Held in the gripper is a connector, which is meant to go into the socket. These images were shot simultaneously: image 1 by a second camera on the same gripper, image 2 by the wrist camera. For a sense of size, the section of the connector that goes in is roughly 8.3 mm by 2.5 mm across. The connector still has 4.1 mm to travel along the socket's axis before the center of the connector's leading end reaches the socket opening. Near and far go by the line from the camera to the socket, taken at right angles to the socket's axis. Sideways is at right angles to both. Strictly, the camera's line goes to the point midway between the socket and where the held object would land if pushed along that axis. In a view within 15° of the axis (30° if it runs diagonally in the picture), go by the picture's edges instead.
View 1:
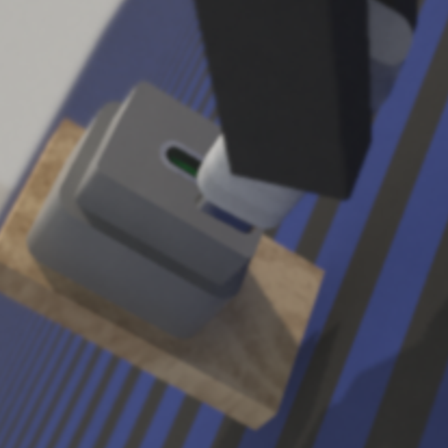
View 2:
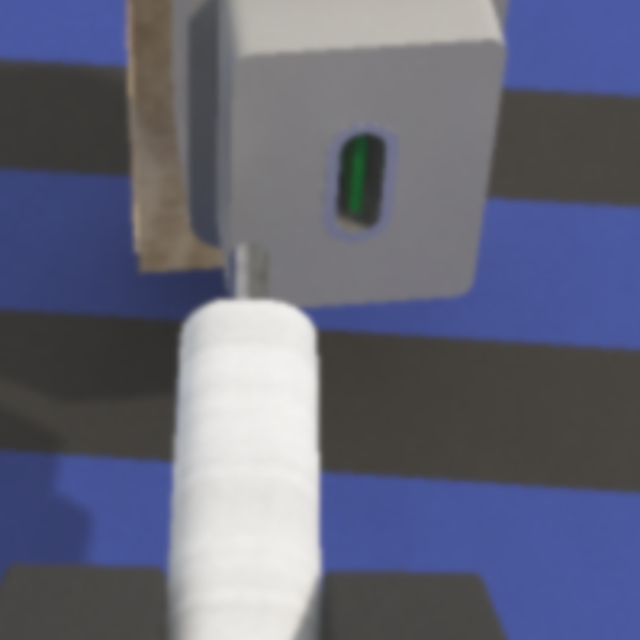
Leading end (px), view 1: (224, 214)
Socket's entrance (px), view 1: (195, 168)
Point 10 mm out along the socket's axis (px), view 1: (230, 126)
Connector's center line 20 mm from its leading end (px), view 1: (283, 138)
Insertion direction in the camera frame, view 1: [-0.52, 0.43, 0.74]
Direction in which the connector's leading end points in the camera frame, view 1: [-0.41, 0.37, 0.83]
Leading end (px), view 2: (249, 288)
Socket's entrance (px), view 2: (360, 183)
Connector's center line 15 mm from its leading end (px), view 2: (246, 457)
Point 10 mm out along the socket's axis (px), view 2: (385, 295)
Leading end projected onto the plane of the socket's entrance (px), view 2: (242, 244)
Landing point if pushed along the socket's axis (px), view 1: (210, 230)
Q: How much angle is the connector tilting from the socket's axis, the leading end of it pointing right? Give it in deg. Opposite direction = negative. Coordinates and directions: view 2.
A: +7
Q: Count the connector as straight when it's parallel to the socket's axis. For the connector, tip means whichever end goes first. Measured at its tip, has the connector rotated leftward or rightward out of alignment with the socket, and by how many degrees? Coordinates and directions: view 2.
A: Rightward, 7°
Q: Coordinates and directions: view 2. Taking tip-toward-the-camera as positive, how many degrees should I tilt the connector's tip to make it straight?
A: 6 degrees
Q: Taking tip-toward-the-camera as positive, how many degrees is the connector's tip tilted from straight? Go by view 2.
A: -6 degrees
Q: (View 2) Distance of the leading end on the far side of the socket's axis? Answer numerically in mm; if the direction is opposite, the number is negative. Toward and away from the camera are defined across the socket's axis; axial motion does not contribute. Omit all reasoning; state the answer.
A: +3
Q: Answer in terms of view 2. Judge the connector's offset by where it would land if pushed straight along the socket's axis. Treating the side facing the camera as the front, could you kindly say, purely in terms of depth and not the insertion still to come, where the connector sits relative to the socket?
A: Behind it
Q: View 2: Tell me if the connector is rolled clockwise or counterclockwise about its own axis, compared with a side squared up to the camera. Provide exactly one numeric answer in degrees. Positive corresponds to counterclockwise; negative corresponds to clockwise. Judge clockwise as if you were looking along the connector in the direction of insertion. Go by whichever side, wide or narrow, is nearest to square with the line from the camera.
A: 0
